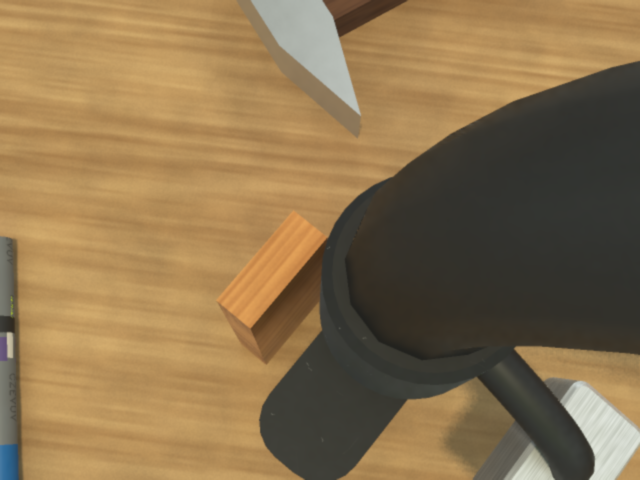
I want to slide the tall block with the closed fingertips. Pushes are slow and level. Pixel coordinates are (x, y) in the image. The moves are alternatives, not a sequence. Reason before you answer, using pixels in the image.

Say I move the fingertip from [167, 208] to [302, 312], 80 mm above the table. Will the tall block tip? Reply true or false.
Center of mass: [278, 298]
The push is 80 mm up, and the edge of the base is 8 mm past the center of mass.
Tipping takes table friction over about 0.1, and most tables have more.
Answer: true

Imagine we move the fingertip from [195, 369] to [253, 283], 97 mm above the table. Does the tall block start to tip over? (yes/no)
Center of mass: [278, 298]
The push is 97 mm up, and the edge of the base is 22 mm past the center of mass.
Tipping takes table friction over about 0.2, and most tables have more.
Answer: yes
